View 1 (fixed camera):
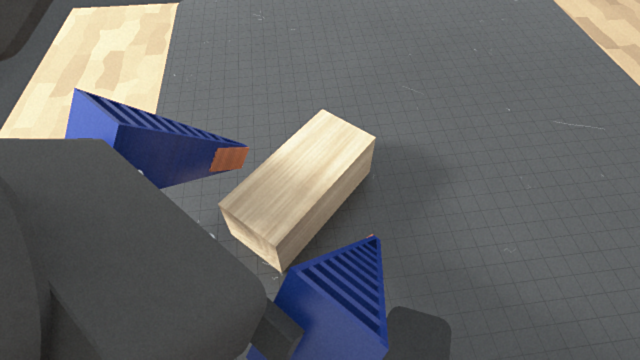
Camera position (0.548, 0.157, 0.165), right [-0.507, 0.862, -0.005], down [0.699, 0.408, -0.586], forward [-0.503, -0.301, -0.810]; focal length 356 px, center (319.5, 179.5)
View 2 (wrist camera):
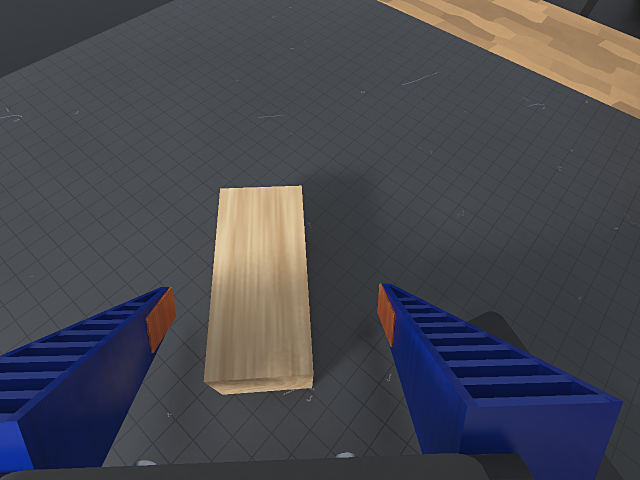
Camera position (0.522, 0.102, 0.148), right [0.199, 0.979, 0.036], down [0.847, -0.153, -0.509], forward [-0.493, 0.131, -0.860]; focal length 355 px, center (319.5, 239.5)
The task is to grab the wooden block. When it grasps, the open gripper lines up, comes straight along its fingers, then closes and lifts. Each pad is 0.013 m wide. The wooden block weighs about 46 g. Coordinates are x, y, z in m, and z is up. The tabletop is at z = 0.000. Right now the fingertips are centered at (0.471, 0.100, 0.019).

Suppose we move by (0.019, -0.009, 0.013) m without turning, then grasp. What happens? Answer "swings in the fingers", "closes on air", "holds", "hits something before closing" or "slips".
holds

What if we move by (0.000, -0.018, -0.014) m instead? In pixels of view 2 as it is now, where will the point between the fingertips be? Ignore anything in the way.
(235, 320)

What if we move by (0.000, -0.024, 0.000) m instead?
(213, 311)

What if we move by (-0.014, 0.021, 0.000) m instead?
(323, 259)

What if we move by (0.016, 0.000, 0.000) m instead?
(283, 341)

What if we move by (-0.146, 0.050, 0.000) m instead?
(326, 61)
